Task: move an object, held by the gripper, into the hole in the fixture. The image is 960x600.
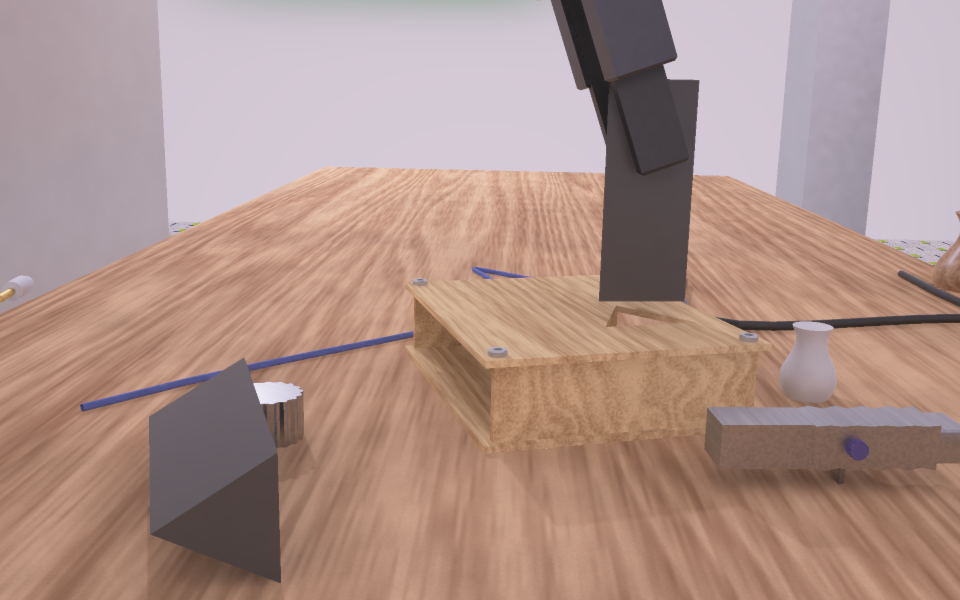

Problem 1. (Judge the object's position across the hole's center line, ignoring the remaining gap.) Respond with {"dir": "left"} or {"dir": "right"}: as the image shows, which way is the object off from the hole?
{"dir": "left"}
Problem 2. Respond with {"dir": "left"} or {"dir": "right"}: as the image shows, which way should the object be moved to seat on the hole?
{"dir": "right"}
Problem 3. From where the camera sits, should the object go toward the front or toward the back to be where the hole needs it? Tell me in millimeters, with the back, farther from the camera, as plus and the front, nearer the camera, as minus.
-8 mm
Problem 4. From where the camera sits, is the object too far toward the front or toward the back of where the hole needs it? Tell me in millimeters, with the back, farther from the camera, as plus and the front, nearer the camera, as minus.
+8 mm
